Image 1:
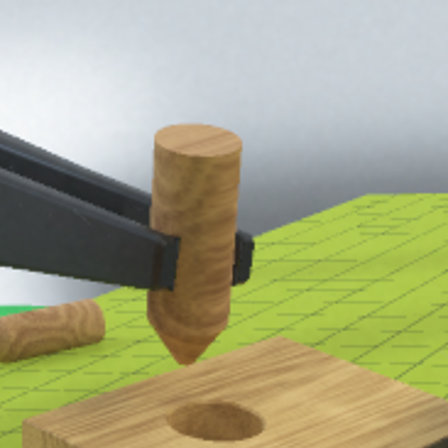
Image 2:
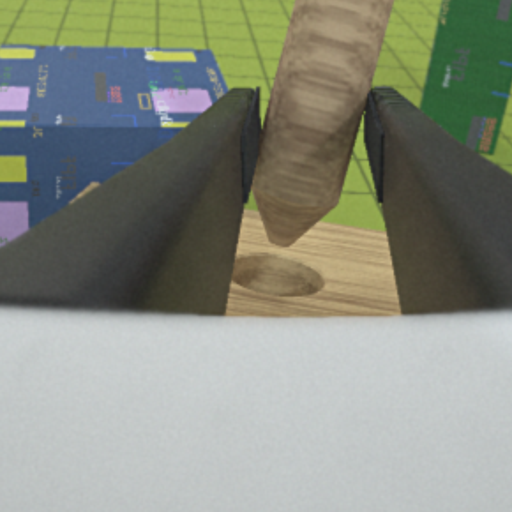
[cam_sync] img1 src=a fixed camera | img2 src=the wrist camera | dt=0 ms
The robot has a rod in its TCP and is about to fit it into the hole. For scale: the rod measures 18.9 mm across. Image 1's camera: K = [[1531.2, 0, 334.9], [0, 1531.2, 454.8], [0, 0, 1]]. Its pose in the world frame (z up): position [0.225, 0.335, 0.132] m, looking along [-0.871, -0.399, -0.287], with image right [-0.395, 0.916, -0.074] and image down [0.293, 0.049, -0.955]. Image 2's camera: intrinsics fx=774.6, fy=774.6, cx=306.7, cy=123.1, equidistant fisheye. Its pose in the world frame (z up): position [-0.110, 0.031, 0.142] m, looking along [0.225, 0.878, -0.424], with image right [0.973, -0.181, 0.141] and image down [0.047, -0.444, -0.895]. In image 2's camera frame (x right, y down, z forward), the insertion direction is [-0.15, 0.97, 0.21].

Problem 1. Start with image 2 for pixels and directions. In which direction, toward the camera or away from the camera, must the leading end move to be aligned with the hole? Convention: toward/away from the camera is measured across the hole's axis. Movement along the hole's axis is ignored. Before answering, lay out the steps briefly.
Image 2: leading end at (279, 243), hole at (275, 273)
Image 1: leading end at (185, 360), hole at (215, 420)
Let g be the gap along the axis, d the offset away from image 2's camera, and s the offset to the right in image 2
s ≈ -0.1 mm
In image 2 it looks 6.3 mm out along the axis: 0.92 g + 0.4 d = 6.3
In image 1 it looks -8.2 mm across the axis (right is positive): 0.77 d - 0.64 s = -8.2
Solving: g = 11.5 mm, d = -10.7 mm
So: Away

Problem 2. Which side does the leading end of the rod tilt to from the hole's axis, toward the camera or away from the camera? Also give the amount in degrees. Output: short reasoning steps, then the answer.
Leading end at (279, 243)
30 mm back along its center line: (317, 102)
If it were straight, that would be at (301, 100)
The difference has a component of 2.2 px away from the camera
At about 0.92 px/mm, that's 2.2 / 0.92 = 2.4 mm
Its rear end leans asin(2.4 / 30) = 5° that way, so its leading end points toward the camera
So: Toward, 5°

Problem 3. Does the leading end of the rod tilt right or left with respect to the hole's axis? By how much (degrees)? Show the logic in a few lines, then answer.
Leading end at (279, 243)
30 mm back along its center line: (317, 102)
If it were straight, that would be at (301, 100)
The difference has a component of 15.7 px right
At about 5.07 px/mm, that's 15.7 / 5.07 = 3.1 mm
Its rear end leans asin(3.1 / 30) = 6° that way, so its leading end points left
So: Left, 6°
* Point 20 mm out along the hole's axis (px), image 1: (222, 340)
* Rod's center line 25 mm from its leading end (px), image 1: (191, 263)
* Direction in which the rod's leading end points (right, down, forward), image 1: [-0.10, 0.84, 0.53]
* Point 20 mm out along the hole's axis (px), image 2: (288, 189)
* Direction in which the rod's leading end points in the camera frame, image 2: [-0.26, 0.96, 0.13]
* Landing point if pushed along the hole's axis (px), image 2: (271, 293)
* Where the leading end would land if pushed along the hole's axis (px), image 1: (182, 405)
